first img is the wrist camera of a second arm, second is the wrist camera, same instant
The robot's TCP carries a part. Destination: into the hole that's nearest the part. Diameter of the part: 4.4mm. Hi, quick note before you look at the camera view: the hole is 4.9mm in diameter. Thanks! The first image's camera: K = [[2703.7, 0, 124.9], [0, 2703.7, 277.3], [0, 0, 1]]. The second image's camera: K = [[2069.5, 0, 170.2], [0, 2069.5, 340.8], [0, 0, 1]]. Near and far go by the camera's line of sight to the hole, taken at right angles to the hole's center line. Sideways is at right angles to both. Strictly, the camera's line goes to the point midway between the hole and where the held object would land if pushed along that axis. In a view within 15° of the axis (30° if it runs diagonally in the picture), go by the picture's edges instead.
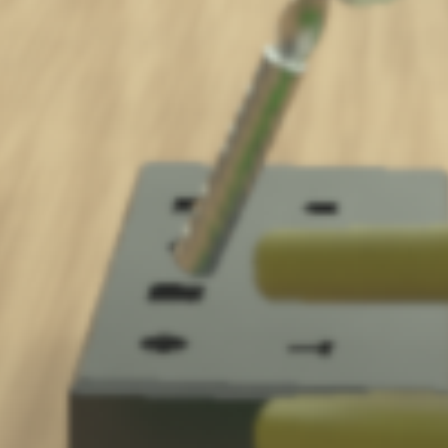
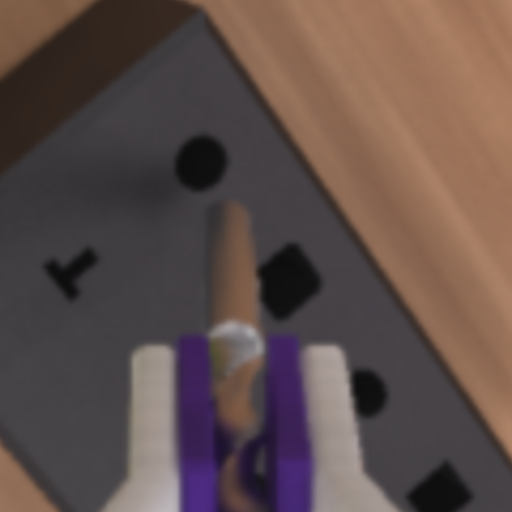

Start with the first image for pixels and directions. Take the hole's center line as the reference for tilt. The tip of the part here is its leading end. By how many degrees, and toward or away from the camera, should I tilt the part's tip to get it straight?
7 degrees, toward the camera.
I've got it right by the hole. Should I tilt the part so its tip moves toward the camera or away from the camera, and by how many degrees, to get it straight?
Tip toward the camera, 7°
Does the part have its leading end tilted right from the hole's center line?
no
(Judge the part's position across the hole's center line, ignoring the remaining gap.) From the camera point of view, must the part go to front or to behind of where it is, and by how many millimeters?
To front, 2.3 mm
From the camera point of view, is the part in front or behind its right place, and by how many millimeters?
Behind, 2.3 mm
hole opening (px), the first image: [163, 343]
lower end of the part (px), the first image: [192, 268]
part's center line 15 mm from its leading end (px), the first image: [252, 135]
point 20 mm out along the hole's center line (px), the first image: [163, 143]
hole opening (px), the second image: [201, 163]
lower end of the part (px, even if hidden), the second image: [225, 223]
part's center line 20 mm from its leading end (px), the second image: [232, 329]
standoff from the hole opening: 6.8 mm
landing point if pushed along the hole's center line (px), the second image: [194, 204]
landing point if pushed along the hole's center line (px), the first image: [192, 335]
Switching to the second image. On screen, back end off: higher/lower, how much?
Lower, 19°
